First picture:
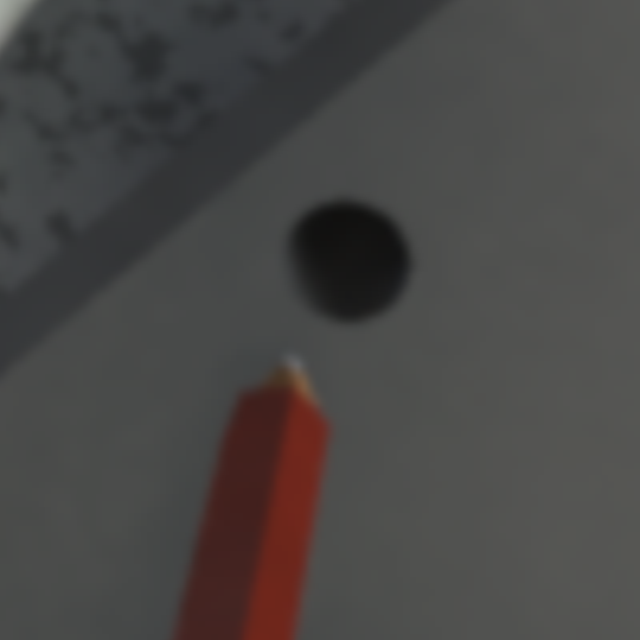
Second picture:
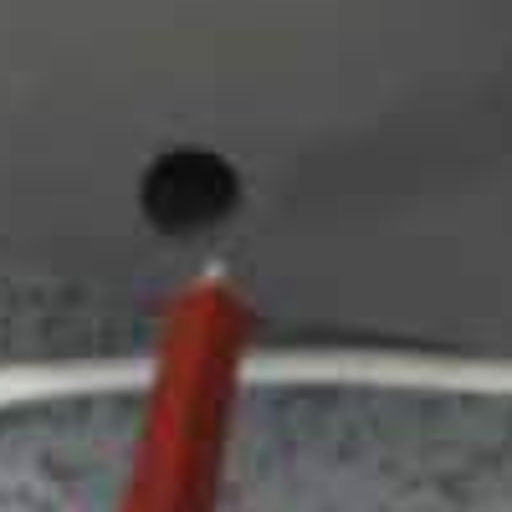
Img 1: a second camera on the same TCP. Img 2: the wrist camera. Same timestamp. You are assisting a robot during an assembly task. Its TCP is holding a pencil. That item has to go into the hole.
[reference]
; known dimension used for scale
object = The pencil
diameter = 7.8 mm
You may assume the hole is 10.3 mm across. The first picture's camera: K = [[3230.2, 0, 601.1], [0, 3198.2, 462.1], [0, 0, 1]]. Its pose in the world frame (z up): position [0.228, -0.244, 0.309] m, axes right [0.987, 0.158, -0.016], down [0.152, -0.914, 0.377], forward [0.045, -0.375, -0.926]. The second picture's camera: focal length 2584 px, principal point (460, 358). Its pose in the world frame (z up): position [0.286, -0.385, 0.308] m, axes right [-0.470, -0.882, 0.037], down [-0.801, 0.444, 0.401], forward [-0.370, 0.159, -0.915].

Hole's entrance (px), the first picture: (346, 261)
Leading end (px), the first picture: (290, 362)
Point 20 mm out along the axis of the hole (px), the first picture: (322, 347)
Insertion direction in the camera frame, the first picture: [0.02, -0.38, 0.93]
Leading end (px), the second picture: (218, 266)
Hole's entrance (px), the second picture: (191, 196)
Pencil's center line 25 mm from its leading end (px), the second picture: (197, 368)
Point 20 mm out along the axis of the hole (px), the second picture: (178, 271)
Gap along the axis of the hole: 16.9 mm
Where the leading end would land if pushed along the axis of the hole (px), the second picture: (226, 203)
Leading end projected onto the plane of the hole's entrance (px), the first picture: (313, 288)
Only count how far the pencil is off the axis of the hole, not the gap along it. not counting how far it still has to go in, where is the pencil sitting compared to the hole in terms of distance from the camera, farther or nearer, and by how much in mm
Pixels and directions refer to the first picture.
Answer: farther, 3.0 mm
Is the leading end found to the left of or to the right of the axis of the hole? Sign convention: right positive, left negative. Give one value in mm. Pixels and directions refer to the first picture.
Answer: -1.9
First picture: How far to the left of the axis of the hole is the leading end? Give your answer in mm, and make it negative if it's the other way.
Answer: 1.9
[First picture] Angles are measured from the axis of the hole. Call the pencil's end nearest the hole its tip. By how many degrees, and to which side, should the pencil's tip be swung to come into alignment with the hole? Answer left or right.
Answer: 2 degrees, right
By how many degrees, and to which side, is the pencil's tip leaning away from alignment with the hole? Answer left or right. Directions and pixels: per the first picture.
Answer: 2 degrees, left
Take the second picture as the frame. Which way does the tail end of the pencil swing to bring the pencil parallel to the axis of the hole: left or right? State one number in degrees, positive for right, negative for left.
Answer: 1
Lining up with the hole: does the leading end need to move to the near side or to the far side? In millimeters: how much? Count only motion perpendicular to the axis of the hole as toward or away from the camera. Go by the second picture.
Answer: 0.1 mm to the near side
